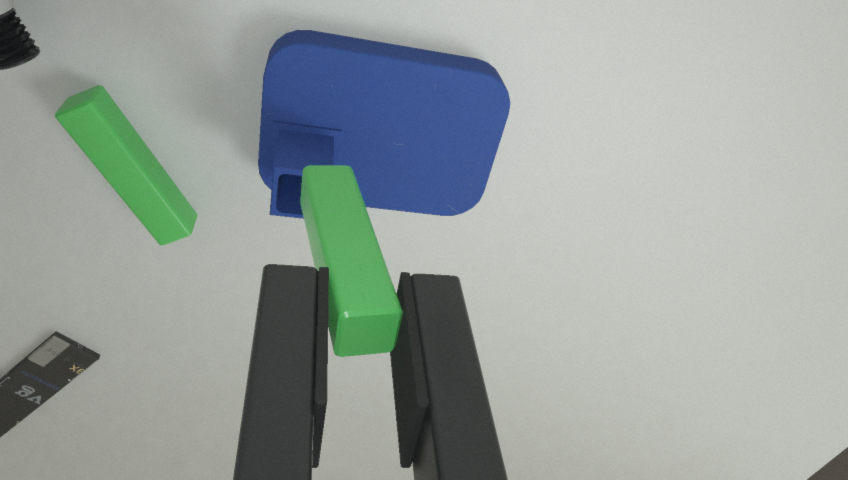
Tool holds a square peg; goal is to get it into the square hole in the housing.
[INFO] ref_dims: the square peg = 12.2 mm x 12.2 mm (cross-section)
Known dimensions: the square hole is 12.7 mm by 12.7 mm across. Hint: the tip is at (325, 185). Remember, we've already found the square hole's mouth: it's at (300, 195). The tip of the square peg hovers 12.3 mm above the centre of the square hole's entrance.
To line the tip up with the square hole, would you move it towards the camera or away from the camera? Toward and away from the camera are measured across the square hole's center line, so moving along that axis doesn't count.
Away
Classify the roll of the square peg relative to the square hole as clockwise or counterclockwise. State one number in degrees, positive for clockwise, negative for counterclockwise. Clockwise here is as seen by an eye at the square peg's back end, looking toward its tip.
-1.7
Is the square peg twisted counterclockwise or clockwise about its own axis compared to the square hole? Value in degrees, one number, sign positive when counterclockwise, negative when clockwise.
1.7
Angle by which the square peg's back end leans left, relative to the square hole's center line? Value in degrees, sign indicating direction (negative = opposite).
-10.3
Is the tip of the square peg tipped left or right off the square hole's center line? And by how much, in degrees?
Left, 10.3 degrees
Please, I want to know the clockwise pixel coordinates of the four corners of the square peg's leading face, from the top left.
(305, 166), (349, 166), (345, 202), (302, 203)
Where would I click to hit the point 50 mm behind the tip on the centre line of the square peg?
(368, 333)
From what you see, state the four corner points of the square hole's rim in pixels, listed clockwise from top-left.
(278, 172), (326, 178), (321, 217), (275, 212)
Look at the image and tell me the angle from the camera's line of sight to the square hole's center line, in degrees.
33.7 degrees
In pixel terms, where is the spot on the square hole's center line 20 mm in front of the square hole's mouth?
(296, 240)
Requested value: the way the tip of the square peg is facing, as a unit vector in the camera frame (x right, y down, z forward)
[-0.27, -0.62, 0.73]
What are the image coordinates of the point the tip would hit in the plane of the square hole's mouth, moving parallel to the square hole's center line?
(326, 159)
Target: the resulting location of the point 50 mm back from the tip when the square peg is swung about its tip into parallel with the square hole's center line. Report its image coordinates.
(320, 331)
